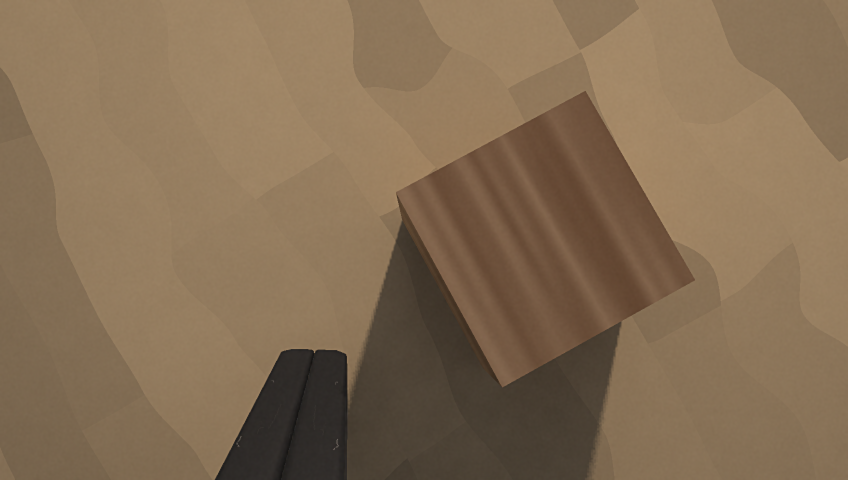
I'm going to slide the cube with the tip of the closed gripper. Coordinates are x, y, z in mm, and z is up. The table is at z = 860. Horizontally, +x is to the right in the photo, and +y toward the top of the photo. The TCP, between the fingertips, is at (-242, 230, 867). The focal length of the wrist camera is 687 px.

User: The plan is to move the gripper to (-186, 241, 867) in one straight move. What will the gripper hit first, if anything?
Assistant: The cube

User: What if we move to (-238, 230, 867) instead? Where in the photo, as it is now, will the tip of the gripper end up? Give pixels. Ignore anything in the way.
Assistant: (335, 357)

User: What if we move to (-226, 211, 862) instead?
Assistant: (393, 449)
